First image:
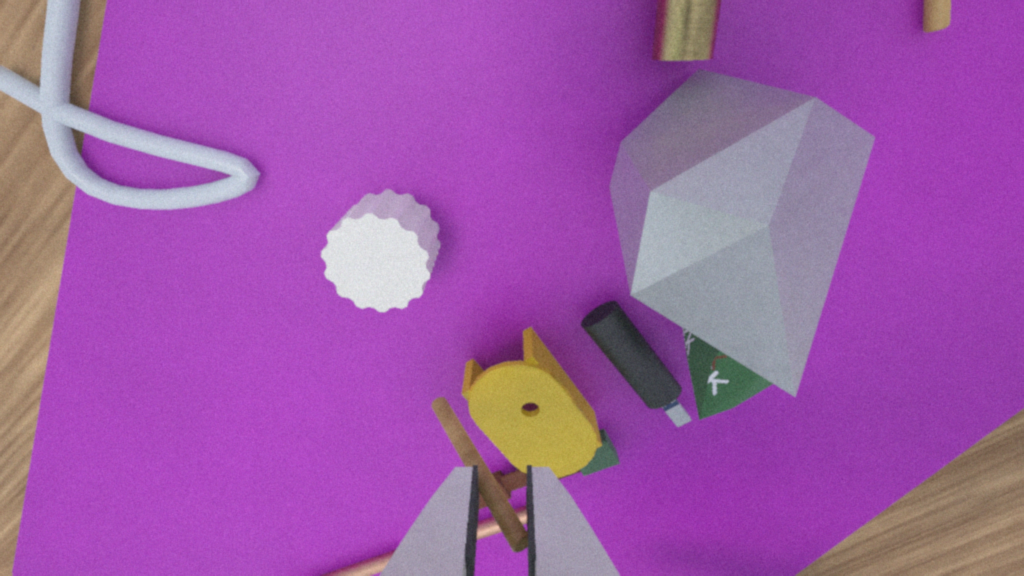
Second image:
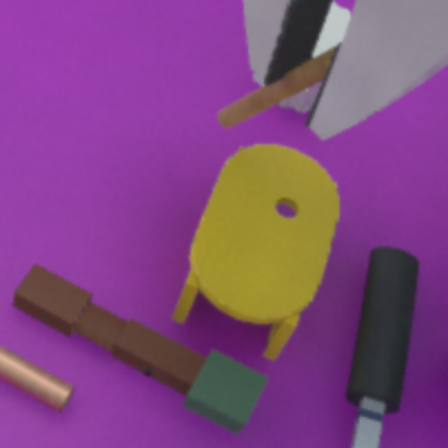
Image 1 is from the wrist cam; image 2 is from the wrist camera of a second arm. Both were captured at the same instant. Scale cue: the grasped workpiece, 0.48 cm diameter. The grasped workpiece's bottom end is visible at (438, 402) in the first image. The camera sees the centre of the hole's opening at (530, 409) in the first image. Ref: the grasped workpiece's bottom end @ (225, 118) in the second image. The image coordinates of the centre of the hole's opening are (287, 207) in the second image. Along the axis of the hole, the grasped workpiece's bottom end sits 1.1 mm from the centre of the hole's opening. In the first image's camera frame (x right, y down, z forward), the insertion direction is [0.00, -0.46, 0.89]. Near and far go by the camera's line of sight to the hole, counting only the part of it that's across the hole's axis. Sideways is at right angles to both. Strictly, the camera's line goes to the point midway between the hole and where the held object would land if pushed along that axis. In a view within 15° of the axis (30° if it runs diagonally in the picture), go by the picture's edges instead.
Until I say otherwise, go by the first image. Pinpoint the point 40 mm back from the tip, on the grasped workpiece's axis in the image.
(501, 510)

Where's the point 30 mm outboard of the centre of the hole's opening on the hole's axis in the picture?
(534, 492)

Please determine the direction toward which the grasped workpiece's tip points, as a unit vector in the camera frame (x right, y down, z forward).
[-0.48, -0.46, 0.75]

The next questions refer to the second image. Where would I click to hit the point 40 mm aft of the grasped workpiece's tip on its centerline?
(313, 71)

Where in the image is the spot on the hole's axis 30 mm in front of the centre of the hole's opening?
(327, 120)

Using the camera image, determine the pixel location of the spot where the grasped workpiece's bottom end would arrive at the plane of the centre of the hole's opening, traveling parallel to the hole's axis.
(224, 121)

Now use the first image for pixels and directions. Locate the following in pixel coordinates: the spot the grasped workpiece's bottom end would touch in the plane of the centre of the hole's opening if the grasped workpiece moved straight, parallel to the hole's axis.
(439, 400)

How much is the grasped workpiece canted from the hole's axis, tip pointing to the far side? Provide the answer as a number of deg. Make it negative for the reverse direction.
-1

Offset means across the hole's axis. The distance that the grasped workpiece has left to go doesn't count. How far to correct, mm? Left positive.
-27.5 mm

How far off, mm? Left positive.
27.5 mm

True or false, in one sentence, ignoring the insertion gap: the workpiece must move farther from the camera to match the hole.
True, it must move farther from the camera.
